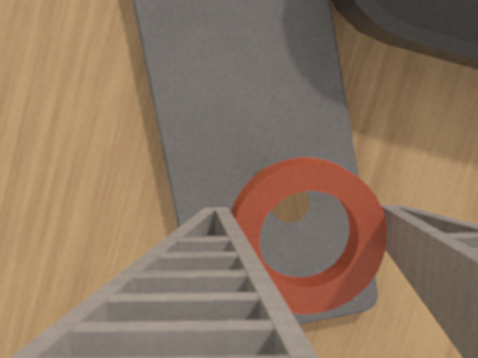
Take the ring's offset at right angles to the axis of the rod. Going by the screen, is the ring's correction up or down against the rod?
The correction is up on the screen.
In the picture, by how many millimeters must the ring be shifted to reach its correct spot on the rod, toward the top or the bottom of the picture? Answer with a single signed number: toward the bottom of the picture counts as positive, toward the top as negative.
-2.6 mm
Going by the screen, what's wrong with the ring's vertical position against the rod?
It's low
